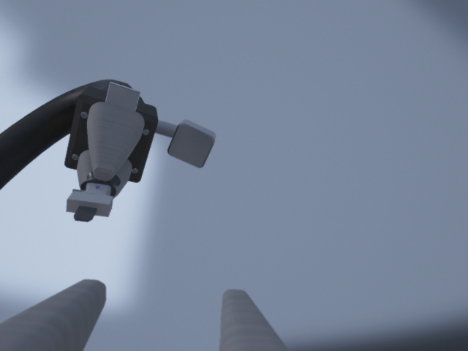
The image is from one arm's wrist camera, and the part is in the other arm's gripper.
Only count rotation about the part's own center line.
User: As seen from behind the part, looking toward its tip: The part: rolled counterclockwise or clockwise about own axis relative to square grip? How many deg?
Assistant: 7 deg clockwise
